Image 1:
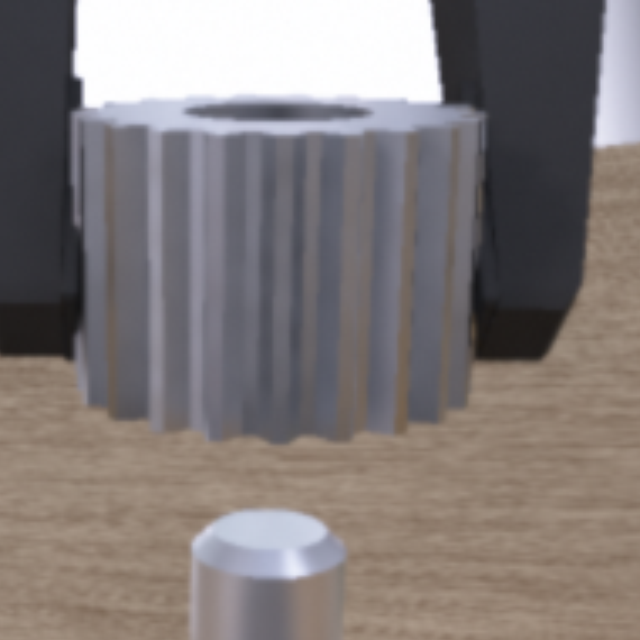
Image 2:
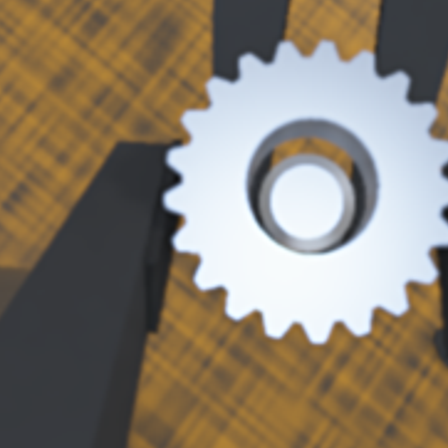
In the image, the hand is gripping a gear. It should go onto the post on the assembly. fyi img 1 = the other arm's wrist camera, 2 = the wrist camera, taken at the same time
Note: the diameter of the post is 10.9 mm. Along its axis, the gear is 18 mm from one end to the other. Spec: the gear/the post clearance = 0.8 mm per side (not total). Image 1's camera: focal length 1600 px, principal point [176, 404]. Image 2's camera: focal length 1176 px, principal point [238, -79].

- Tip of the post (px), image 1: [269, 529]
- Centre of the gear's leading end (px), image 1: [272, 385]
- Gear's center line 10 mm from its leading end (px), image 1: [275, 240]
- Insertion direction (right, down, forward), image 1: [-0.01, 0.96, 0.28]
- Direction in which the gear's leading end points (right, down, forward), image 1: [0.00, 0.96, 0.28]
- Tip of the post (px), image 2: [307, 201]
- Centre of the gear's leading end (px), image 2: [308, 196]
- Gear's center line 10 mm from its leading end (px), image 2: [310, 191]
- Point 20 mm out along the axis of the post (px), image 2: [308, 190]
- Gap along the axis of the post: 10.4 mm
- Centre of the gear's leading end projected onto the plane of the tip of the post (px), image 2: [307, 201]
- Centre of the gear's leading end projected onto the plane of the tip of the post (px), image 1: [268, 528]
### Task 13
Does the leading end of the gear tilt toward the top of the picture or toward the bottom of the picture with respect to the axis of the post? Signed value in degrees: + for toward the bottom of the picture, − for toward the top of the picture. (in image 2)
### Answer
0
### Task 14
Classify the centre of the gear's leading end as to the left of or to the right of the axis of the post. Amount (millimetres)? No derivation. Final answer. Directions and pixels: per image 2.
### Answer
0.0 mm
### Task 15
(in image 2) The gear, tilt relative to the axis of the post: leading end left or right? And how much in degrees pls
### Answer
1° left
